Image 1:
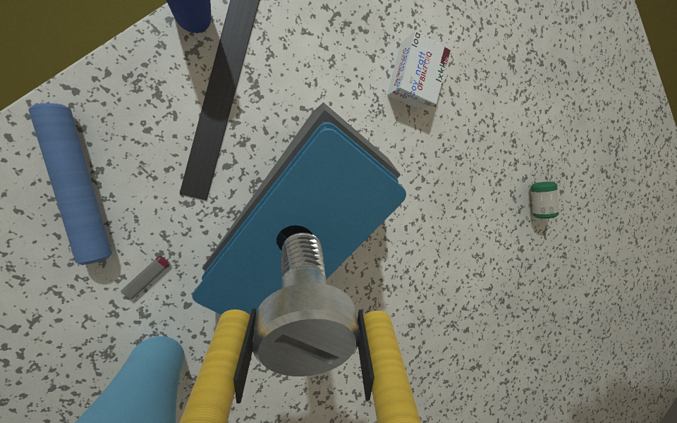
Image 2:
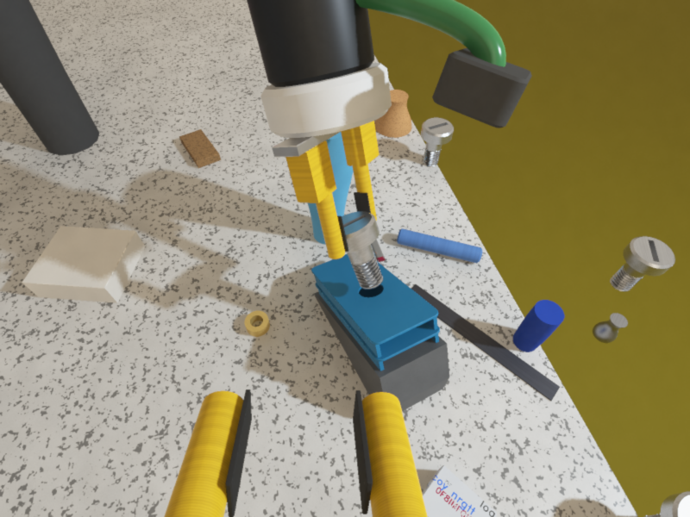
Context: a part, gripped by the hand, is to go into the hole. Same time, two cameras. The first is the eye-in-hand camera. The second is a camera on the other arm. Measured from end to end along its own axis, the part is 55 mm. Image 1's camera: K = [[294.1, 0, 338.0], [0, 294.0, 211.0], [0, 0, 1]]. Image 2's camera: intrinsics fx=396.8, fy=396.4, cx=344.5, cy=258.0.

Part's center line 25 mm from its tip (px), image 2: (362, 256)
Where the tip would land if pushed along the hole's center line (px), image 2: (373, 293)
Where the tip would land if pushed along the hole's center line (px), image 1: (303, 235)
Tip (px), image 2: (371, 281)
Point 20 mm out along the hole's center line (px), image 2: (367, 269)
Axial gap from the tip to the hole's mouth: 11.1 mm
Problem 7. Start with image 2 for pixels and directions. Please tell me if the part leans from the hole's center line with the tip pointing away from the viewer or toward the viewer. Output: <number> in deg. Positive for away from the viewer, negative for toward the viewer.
1
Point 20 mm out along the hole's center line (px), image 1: (293, 264)
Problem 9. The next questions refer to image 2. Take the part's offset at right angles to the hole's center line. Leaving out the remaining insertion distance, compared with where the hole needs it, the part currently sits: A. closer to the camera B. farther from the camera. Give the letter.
A
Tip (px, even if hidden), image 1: (302, 247)
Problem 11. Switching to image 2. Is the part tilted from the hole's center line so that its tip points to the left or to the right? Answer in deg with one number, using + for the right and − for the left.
8
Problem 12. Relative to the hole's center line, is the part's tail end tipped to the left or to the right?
Left
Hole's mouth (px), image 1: (295, 242)
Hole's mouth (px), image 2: (370, 289)
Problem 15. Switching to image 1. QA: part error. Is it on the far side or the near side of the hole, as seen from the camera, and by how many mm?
Near side, 4.6 mm
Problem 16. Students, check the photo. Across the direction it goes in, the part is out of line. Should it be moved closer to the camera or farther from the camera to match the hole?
Farther
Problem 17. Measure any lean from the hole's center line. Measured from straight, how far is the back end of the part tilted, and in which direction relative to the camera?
6°, away from the camera
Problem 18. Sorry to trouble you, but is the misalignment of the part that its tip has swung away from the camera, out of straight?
No
